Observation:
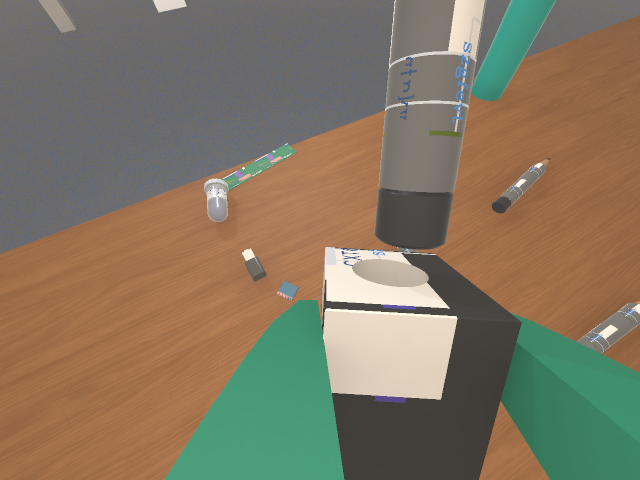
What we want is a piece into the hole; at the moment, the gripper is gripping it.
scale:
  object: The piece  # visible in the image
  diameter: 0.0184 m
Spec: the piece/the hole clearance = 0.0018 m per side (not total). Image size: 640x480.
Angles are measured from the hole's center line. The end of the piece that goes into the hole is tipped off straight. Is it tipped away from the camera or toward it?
away
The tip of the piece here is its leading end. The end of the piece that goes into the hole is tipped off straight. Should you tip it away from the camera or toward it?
toward
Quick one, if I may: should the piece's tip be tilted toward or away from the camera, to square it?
Toward
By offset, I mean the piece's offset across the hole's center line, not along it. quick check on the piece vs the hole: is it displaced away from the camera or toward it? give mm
toward the camera, 4 mm
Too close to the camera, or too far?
Too close.
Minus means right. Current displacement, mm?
-4 mm
